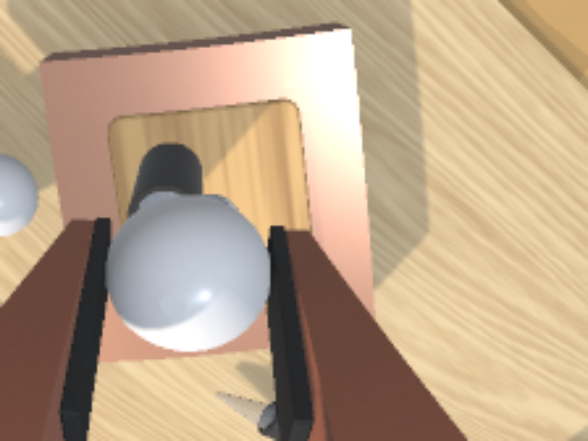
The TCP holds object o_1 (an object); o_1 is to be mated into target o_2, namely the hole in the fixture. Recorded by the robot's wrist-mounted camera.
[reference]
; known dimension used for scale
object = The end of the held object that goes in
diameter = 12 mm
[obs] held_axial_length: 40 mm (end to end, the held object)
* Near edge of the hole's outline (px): (166, 191)
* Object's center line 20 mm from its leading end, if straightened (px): (214, 264)
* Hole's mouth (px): (165, 219)
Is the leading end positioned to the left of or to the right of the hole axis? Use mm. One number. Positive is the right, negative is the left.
9.4
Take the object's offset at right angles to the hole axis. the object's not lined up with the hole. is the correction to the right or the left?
to the left
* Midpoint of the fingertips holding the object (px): (189, 248)
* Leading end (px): (211, 221)
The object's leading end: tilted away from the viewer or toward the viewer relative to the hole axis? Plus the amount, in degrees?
Away, 3°
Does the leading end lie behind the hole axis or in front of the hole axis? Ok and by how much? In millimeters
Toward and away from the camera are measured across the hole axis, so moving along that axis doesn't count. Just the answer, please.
In front, 7.4 mm
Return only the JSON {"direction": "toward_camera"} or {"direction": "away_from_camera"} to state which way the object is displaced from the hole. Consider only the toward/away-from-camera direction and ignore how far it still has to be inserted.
{"direction": "toward_camera"}
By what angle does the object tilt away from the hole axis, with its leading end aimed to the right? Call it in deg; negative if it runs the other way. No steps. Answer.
9
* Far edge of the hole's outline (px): (164, 246)
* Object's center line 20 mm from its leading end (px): (195, 257)
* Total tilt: 9°
